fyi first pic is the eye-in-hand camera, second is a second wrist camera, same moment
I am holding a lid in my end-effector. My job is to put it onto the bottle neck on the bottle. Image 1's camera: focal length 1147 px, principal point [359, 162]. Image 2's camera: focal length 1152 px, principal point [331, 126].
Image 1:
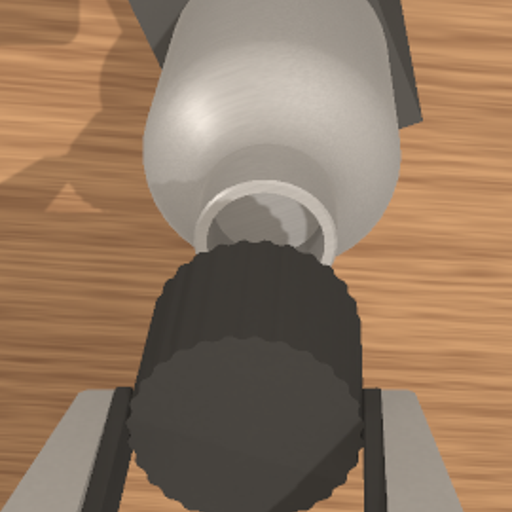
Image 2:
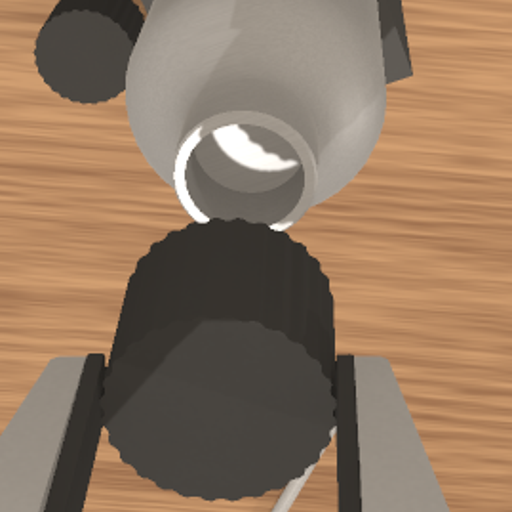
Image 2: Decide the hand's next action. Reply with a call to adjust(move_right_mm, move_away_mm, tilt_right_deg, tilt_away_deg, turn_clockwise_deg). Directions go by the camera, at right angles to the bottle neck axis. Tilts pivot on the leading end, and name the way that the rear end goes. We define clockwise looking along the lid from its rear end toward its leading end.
adjust(-0.5, -4.0, -1, -1, 0)
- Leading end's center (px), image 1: [257, 329]
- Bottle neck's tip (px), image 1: [265, 244]
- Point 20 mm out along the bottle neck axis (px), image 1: [259, 321]
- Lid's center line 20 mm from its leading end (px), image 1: [245, 431]
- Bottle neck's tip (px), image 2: [244, 178]
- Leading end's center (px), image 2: [230, 306]
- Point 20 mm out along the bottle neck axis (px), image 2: [234, 249]
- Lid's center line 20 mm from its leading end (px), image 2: [218, 410]
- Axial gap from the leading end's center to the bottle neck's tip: 0.0273 m
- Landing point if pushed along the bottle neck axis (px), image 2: [244, 202]
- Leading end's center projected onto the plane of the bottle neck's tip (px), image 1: [265, 221]
